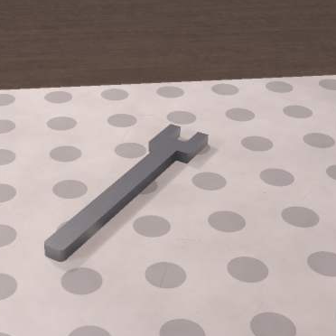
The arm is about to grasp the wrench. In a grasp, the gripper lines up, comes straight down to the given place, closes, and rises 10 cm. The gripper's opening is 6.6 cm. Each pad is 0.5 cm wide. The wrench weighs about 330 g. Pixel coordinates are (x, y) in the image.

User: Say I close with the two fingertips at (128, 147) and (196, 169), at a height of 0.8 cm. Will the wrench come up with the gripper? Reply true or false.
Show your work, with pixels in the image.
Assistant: Way in: clear.
The fingers overlap it by 0.3 cm from their tips.
Width at the pads: 1.6 cm
Once gripped, the pads press on it head-on.
Weight: about 330 g
Center of mass: (135, 180), 4.0 cm horizontally from the middle of where it's gripped
The pads can hold that.
Answer: true
